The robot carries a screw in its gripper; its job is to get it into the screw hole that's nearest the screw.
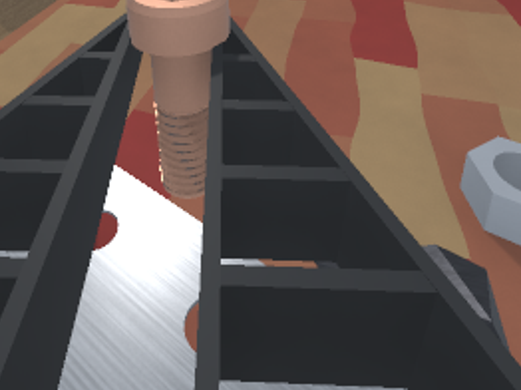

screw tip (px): x=189, y=177
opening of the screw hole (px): x=212, y=324
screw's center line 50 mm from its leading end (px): x=178, y=11
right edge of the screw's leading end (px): x=215, y=175
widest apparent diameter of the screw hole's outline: 63 px
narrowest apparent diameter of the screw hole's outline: 57 px
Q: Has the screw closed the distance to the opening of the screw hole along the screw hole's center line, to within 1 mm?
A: no
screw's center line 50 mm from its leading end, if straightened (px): x=182, y=15
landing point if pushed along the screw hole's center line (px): x=194, y=286
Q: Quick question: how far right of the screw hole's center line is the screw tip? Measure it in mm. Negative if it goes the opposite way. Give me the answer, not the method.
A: -5
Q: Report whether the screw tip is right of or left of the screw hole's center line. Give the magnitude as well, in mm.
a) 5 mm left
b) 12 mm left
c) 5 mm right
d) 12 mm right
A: a
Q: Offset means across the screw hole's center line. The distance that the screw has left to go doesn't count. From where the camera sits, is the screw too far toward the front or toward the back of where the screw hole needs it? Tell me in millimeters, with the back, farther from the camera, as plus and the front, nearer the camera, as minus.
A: +11 mm
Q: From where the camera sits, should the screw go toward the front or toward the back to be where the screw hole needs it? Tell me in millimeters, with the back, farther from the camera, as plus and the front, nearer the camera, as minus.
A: -11 mm
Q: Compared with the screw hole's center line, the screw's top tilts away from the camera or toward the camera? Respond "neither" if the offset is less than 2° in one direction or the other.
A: away
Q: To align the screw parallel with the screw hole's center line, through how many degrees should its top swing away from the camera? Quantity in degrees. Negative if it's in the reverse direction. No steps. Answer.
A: -2.5
